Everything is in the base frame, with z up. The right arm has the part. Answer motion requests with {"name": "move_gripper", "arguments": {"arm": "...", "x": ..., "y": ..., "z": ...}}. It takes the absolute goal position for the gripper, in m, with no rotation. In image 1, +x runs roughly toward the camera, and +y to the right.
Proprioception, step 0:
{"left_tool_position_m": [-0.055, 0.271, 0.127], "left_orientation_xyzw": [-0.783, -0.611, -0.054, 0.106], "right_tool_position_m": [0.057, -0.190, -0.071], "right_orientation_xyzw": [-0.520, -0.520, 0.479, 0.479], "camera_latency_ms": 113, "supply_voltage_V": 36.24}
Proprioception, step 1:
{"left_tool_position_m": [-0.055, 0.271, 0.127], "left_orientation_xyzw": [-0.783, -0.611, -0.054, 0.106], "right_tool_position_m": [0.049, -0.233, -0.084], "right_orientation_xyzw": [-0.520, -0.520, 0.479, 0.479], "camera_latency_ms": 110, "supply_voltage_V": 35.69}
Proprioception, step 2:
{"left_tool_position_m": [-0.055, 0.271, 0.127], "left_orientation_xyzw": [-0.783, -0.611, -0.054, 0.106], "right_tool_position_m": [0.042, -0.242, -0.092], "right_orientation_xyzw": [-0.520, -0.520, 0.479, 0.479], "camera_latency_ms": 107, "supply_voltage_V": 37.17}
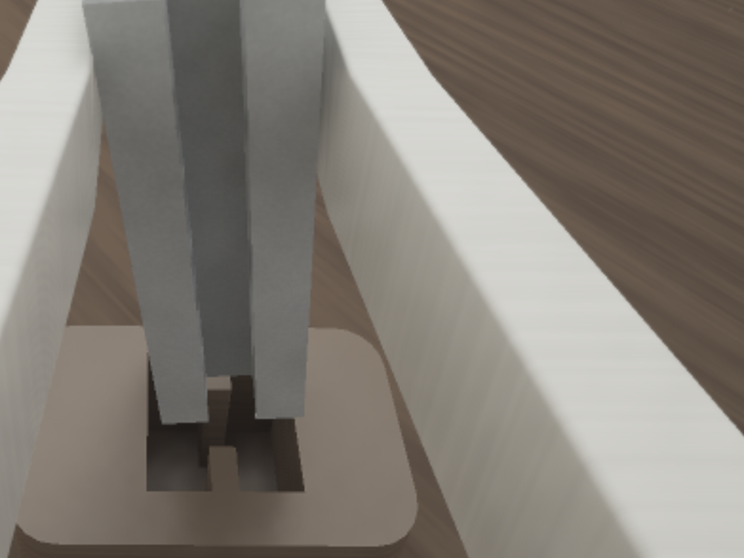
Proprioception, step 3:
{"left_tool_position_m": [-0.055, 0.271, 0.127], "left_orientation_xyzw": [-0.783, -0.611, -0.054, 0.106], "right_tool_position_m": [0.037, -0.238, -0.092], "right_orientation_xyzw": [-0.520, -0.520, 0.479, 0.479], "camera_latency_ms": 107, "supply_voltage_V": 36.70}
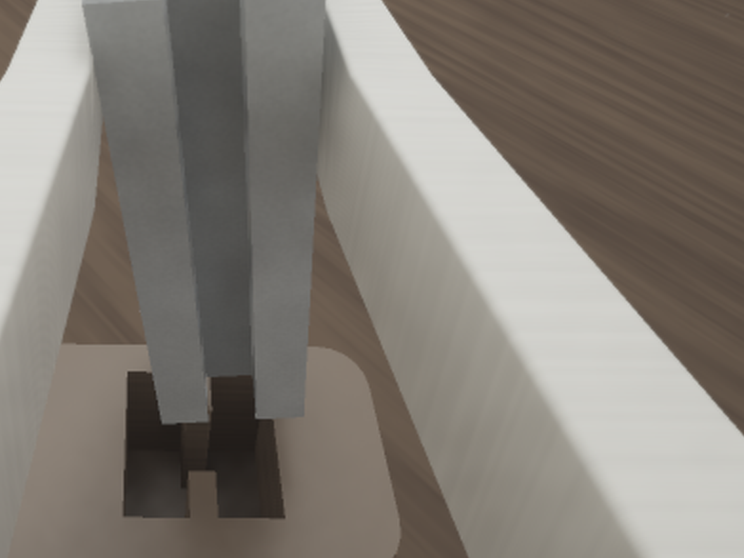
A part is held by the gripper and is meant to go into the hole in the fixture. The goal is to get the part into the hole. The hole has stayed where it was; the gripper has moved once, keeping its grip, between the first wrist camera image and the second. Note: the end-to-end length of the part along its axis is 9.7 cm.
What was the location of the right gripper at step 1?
[0.049, -0.233, -0.084]
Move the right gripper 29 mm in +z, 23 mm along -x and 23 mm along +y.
{"name": "move_gripper", "arguments": {"arm": "right", "x": 0.014, "y": -0.215, "z": -0.063}}
